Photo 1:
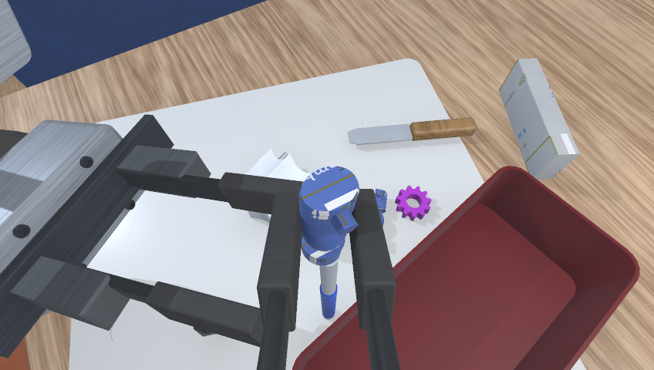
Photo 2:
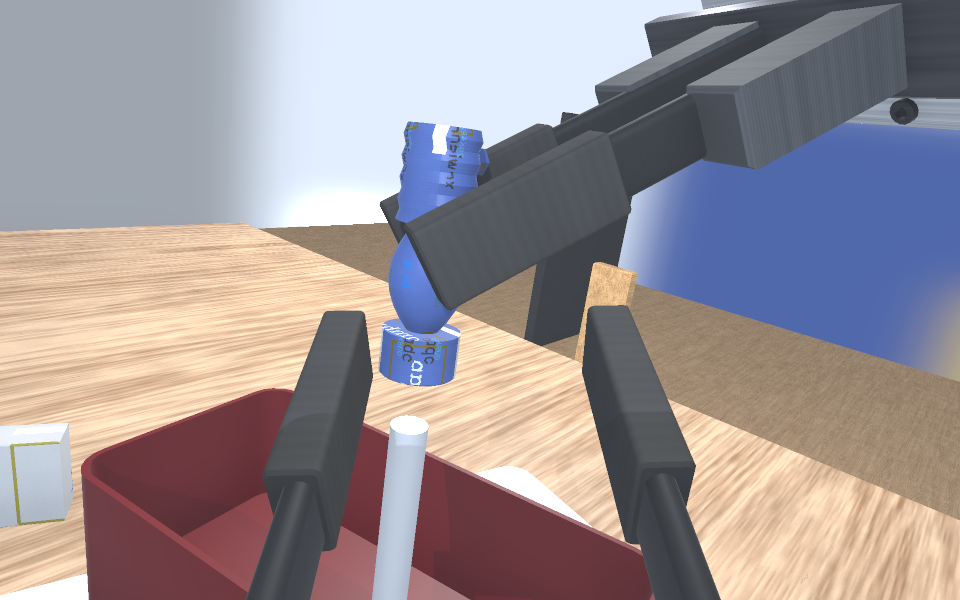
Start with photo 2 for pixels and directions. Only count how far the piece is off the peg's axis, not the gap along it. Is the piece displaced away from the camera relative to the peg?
No
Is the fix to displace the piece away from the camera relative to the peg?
Yes
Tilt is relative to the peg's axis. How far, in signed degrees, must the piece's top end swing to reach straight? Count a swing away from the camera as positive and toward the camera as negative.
-3°
